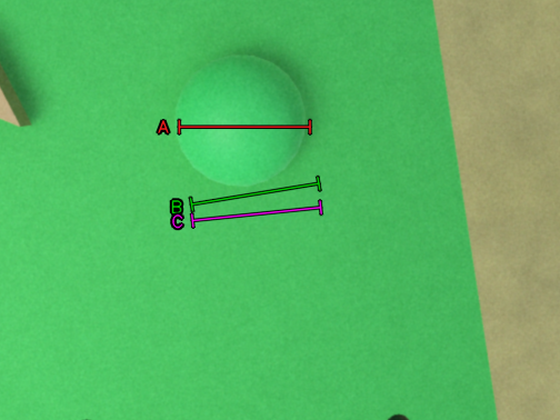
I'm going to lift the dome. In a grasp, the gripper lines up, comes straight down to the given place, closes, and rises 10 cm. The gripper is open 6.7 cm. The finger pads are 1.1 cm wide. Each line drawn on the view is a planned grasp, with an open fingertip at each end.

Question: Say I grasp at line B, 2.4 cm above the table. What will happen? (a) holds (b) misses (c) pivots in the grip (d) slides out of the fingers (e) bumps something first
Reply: b
